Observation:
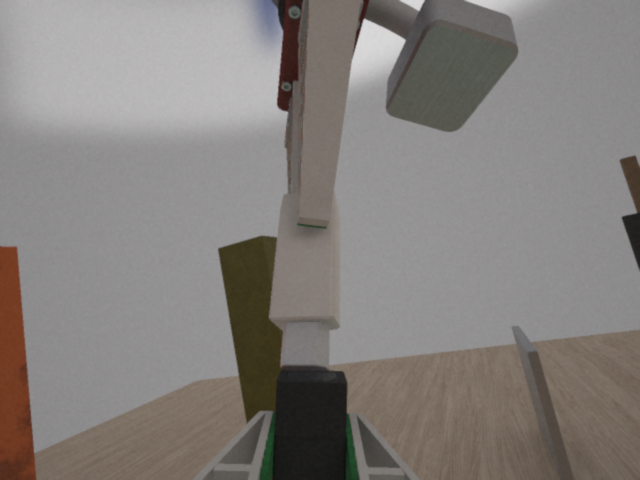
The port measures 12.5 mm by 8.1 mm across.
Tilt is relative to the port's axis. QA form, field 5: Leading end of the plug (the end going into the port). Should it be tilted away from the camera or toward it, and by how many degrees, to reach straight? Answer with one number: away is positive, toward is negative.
20.7°

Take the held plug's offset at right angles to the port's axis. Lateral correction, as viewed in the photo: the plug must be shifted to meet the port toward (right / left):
Right
